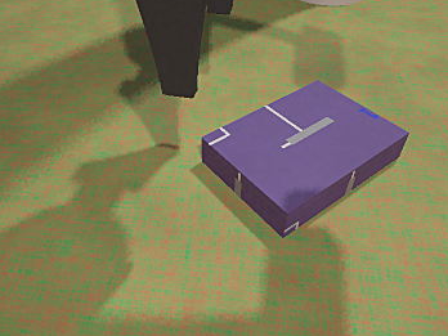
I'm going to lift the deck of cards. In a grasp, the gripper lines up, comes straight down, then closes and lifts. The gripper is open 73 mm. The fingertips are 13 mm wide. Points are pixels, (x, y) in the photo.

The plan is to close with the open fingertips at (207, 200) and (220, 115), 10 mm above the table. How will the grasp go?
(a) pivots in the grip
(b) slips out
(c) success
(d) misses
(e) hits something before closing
b
